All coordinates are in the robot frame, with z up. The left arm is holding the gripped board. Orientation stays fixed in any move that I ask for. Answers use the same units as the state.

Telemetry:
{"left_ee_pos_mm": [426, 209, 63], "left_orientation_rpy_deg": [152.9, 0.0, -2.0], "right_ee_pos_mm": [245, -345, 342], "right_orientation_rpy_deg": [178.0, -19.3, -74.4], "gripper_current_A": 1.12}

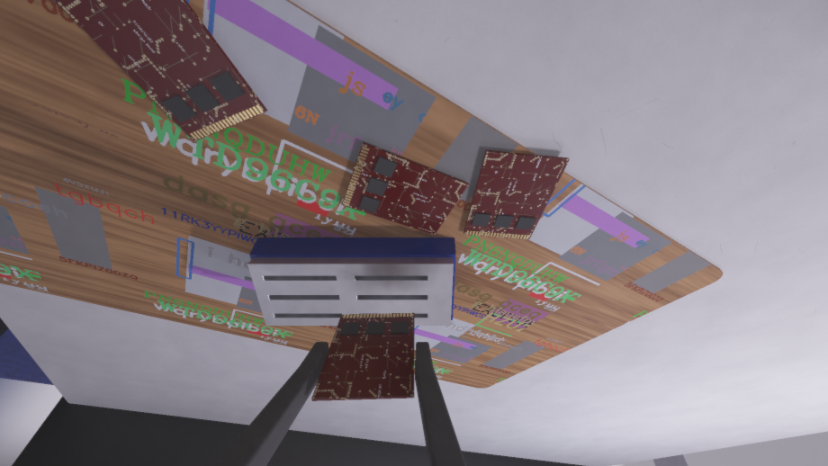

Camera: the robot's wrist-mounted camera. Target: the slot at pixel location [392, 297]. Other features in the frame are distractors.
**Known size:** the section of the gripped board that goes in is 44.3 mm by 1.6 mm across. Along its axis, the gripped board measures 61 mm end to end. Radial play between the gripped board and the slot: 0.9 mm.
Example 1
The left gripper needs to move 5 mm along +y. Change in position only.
[0, 5, 0]
